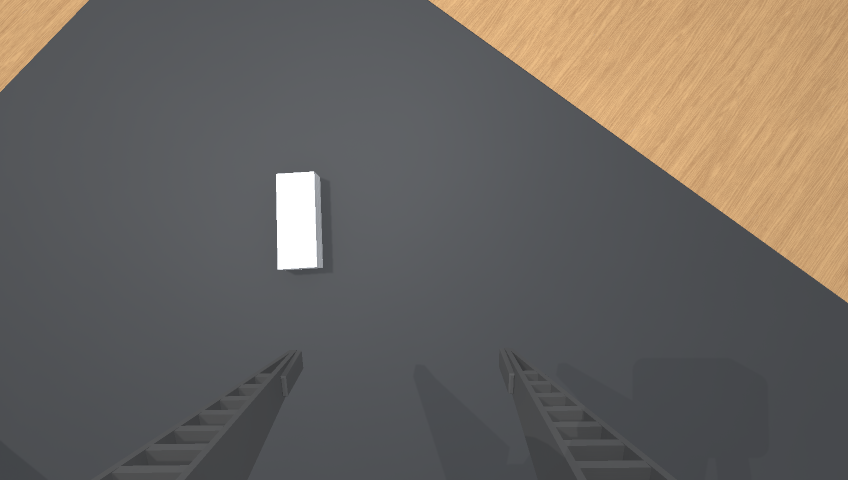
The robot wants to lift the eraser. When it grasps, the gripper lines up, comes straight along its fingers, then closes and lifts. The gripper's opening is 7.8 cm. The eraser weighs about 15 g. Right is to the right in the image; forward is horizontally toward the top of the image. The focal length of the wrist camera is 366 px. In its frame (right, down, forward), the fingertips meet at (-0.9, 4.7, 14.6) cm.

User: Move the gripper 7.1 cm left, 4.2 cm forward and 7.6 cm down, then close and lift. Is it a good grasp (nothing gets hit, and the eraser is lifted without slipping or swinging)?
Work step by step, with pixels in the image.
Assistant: Open fingertips: (231, 263) and (357, 261)
Their height above the table: 1.0 cm
Way in: clear.
The fingers overlap it by 0.4 cm from their tips.
Width at the pads: 2.3 cm
Once gripped, the pads press on it head-on.
Weight: about 15 g
Center of mass: (299, 221)
The pads can hold that.
Answer: Yes
